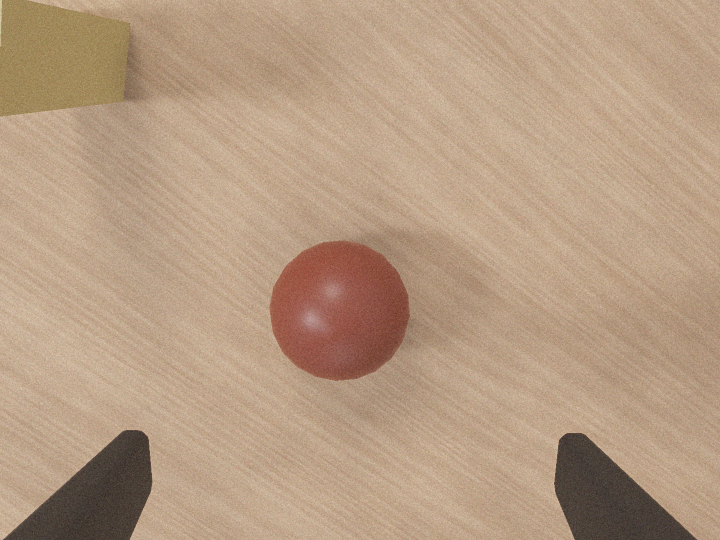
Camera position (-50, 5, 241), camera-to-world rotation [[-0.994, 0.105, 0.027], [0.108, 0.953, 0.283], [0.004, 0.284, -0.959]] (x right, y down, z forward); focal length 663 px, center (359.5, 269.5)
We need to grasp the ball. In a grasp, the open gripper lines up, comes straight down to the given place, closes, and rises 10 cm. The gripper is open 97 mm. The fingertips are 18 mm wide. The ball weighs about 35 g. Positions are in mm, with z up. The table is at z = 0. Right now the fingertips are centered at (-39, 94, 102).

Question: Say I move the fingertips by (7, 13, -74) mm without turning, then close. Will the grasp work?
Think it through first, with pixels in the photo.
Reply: Open fingertips: (202, 377) and (477, 379)
Their height above the table: 28 mm
Way in: clear.
The fingers overlap it by 15 mm from their tips.
They meet a corner or a slope.
That's too steep for friction to hold.
Answer: No.

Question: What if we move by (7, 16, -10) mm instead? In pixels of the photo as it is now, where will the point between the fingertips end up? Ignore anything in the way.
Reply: (333, 495)

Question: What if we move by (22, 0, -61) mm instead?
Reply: (288, 364)

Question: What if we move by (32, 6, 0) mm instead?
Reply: (227, 494)

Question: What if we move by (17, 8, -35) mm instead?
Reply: (298, 423)
